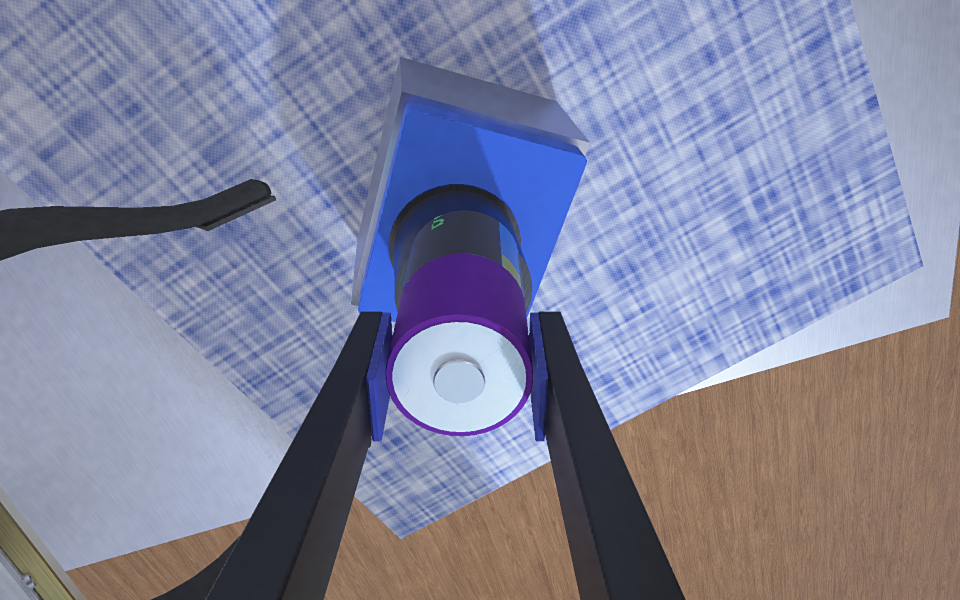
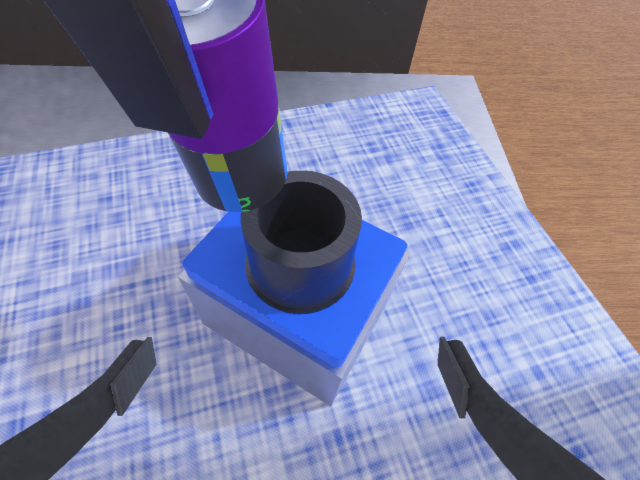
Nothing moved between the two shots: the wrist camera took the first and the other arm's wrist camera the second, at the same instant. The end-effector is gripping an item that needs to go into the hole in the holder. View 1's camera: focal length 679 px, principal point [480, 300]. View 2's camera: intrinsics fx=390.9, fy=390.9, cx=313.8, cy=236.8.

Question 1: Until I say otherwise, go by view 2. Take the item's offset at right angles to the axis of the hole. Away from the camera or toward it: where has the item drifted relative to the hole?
Away from it
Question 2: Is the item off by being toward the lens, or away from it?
Away from the lens, 6.8 mm.
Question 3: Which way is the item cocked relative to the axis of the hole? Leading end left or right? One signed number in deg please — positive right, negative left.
4.2
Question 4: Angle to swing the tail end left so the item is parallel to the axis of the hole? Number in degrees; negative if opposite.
-4.2
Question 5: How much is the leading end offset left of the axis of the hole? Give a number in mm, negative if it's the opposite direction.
21.1
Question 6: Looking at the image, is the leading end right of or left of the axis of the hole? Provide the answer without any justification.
Left
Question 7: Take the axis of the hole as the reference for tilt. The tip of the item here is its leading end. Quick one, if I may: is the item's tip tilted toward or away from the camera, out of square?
Away
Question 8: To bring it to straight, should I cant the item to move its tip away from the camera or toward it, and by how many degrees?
Tip toward the camera, 5.3°
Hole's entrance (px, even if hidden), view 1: [464, 294]
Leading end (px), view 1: [464, 261]
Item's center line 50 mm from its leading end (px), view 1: [460, 352]
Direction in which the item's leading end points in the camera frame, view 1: [0.00, -0.48, 0.88]
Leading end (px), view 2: [241, 173]
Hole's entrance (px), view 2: [301, 214]
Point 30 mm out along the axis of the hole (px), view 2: [302, 159]
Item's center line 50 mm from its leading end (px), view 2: [202, 46]
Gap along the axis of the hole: 17.9 mm
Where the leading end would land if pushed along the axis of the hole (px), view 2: [246, 204]
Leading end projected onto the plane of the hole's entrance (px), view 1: [459, 235]
